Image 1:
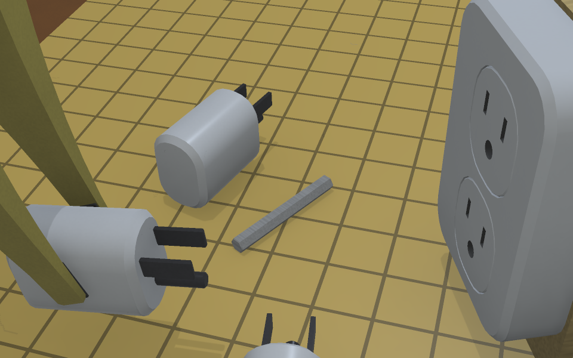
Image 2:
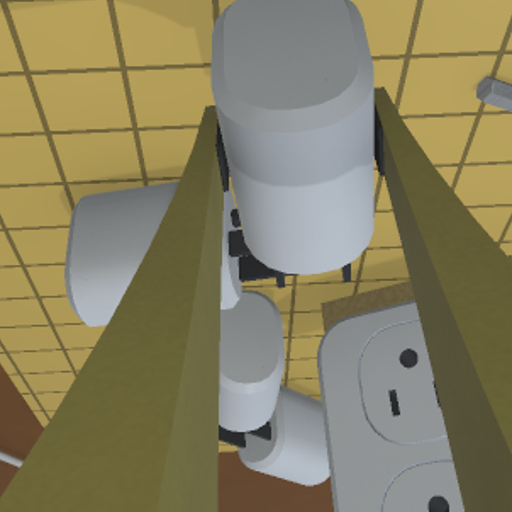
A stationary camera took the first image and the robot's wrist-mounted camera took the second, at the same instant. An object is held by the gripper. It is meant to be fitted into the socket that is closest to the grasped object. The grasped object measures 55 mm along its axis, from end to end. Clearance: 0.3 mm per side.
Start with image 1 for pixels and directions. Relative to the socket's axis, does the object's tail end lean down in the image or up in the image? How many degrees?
up, 10°
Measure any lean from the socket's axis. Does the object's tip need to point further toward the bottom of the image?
No
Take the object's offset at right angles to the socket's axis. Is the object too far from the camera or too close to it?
Too far from the camera, by 1.1 mm.
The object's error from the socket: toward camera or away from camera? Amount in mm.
Away from camera, 1.1 mm.
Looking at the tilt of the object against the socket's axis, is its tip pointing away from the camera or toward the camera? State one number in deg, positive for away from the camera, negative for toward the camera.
-16
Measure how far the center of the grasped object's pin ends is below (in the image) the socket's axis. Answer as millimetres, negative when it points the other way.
-0.5
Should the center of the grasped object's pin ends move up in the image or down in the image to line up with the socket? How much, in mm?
down, 0.5 mm
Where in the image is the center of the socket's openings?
(473, 235)
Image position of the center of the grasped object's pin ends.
(202, 266)
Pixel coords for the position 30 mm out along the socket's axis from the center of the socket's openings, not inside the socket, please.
(373, 247)
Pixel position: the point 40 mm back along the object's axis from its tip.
(74, 258)
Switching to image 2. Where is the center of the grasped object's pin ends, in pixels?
(310, 249)
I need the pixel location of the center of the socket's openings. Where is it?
(412, 379)
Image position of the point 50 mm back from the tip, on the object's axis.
(290, 64)
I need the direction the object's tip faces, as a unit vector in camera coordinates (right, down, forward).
[0.12, 0.71, 0.70]
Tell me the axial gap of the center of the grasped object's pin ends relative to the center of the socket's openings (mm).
80.0 mm
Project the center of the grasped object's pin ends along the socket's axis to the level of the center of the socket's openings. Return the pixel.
(416, 376)
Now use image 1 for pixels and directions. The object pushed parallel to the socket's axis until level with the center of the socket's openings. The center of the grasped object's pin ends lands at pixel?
(471, 233)
